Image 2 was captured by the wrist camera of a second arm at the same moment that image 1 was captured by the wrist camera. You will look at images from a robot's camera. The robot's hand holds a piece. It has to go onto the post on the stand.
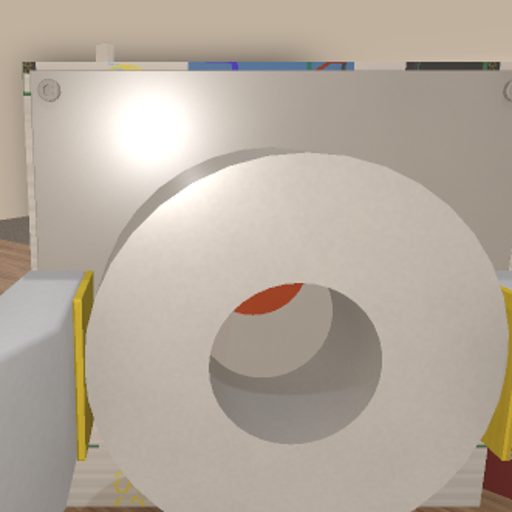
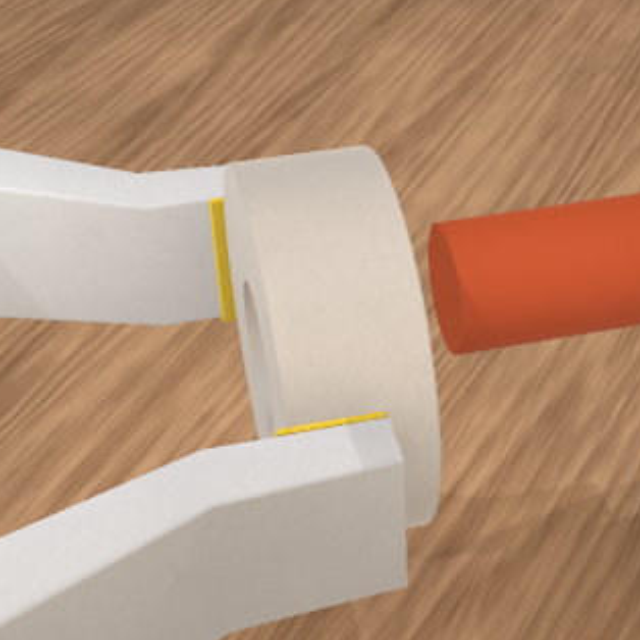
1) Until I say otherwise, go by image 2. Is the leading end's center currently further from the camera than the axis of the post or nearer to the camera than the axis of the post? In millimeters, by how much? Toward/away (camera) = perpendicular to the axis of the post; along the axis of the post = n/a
3.9 mm further
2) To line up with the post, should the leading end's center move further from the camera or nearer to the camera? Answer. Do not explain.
Nearer
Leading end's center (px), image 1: [264, 314]
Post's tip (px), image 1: [255, 264]
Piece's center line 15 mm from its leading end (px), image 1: [285, 350]
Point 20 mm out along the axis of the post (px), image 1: [280, 297]
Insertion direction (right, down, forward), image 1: [0.00, -0.20, 0.98]
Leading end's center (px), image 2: [393, 336]
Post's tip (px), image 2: [445, 289]
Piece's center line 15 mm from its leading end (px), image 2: [294, 352]
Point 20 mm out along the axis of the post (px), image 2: [312, 309]
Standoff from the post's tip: 8.1 mm
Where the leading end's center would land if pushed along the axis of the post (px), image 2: [445, 328]
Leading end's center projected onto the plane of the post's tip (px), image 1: [255, 300]
